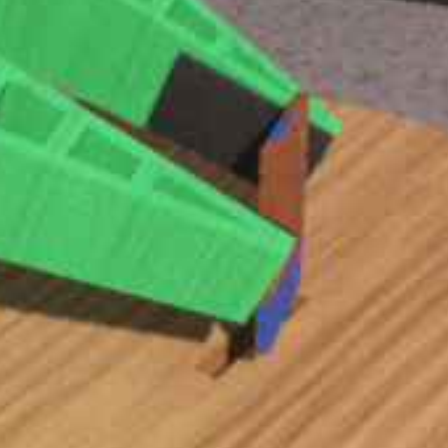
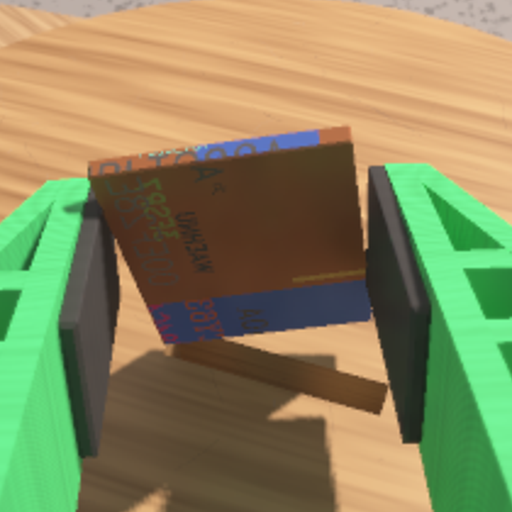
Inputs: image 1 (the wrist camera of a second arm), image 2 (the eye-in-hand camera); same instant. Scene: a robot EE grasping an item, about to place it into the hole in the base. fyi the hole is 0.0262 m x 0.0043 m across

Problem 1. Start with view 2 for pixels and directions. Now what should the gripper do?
Tilt the item's back end 7.4° right and 5.6° farther from the camera, pivoting on its bottom. Roll it 21.6° clockwise, as seen from its back end. Move the item 0.9 mm right and 3.7 mm closer to the camera. Then push it straight in.
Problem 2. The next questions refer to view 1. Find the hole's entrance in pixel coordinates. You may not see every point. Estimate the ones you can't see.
(253, 332)
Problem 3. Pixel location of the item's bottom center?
(278, 316)
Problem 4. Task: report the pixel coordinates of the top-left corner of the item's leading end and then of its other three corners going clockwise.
(288, 281), (300, 282), (268, 355), (254, 354)
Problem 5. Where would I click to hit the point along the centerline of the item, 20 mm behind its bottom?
(283, 197)
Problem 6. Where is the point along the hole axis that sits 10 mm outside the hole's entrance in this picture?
(258, 281)
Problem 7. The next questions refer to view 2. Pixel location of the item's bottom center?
(267, 325)
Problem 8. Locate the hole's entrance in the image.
(275, 369)
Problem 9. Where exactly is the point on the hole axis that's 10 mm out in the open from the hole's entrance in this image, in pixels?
(275, 319)
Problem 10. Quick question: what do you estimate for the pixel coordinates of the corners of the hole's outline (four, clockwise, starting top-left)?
(176, 325), (390, 384), (380, 415), (162, 354)
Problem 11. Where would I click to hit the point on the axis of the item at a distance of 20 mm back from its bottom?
(239, 226)
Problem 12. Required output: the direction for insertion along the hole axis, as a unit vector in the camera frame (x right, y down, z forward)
[0.05, 0.61, 0.79]
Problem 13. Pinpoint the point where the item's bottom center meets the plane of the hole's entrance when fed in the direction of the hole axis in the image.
(267, 343)
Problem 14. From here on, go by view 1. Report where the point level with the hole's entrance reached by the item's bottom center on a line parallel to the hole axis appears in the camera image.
(276, 334)
